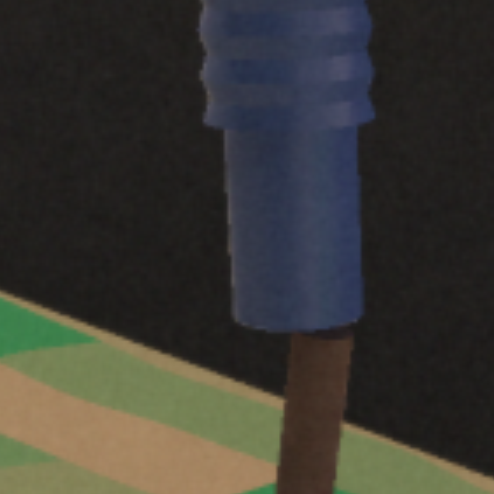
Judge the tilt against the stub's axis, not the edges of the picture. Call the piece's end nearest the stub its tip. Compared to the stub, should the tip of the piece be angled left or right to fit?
Left.
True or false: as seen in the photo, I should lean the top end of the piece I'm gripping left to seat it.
False
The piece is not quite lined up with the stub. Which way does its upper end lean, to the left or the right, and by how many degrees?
To the left, 8.8°
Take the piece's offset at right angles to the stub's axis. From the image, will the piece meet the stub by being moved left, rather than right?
No
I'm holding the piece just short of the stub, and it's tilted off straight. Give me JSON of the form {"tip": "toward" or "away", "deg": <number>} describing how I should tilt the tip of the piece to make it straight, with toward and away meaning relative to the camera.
{"tip": "away", "deg": 3.6}
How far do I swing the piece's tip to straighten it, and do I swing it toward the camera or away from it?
3.6°, away from the camera
